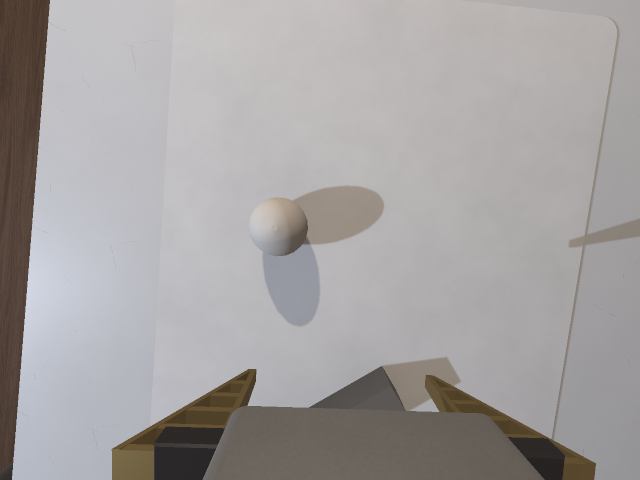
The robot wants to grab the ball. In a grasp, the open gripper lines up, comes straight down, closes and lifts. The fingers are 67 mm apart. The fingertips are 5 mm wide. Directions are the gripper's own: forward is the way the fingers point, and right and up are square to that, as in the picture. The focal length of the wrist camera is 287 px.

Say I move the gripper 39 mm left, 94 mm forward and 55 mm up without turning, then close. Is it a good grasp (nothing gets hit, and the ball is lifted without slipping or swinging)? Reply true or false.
true

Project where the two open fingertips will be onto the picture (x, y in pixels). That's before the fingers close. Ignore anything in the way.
(230, 225) and (325, 229)
